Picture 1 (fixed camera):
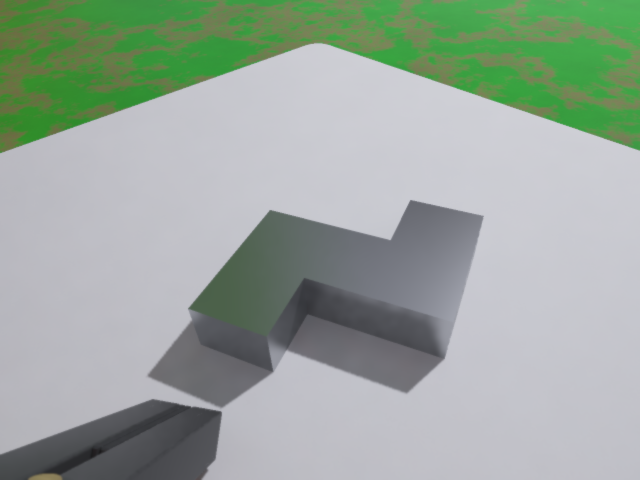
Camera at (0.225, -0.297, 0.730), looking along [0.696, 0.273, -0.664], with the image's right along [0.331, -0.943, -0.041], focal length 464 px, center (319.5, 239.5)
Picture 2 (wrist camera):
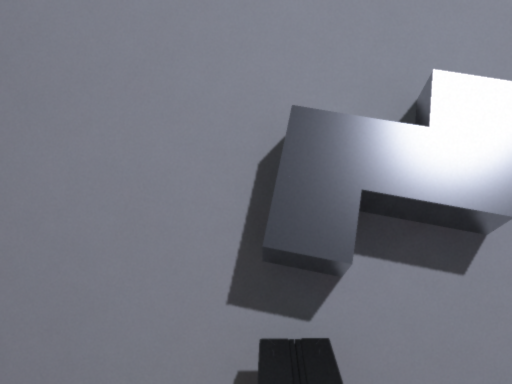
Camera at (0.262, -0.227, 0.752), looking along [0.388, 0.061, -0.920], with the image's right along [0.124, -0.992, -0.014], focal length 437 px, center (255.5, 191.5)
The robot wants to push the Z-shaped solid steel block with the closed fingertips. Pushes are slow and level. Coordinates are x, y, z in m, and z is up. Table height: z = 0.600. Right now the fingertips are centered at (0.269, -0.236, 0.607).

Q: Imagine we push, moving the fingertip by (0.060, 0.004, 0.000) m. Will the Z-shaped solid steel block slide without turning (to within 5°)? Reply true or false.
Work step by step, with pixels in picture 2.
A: The push goes from (294, 356) to (297, 181).
In picture 2, it goes mostly up.
The center of mass is at (389, 169).
The push's line passes left of the center of mass.
Pushing up, left of the center of mass, turns it clockwise.
Answer: false
